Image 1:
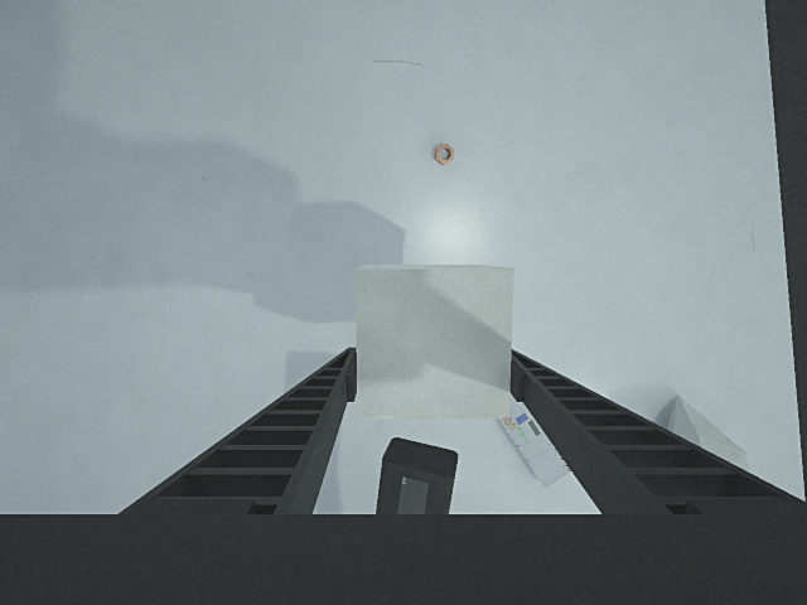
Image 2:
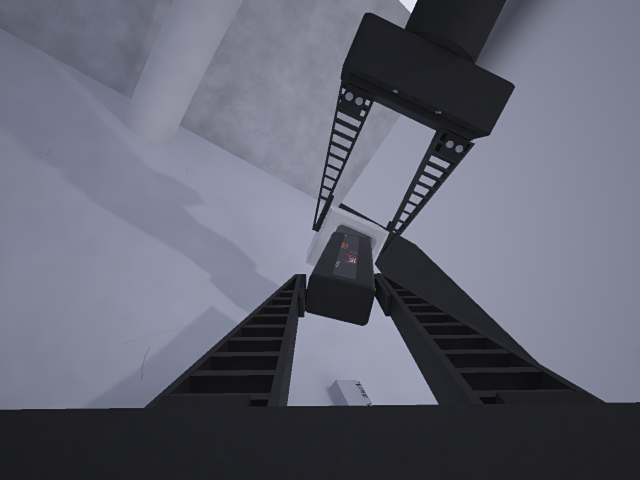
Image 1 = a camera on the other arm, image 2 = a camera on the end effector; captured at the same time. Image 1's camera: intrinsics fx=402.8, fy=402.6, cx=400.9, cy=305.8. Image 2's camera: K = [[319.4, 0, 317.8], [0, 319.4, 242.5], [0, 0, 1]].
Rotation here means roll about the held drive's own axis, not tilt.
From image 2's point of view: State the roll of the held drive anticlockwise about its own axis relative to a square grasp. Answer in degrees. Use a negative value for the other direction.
-11

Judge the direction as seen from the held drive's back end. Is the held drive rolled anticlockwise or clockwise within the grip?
clockwise

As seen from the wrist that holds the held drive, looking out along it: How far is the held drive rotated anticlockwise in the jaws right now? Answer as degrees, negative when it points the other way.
-11
